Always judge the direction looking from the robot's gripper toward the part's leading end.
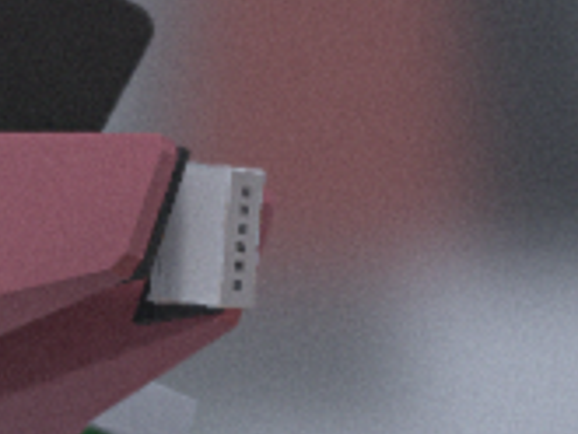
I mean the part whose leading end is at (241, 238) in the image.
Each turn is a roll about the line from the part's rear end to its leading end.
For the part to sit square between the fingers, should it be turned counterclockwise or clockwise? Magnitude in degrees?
Counterclockwise, 19 degrees

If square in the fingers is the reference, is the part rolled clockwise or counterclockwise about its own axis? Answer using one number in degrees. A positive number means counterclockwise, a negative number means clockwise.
-19
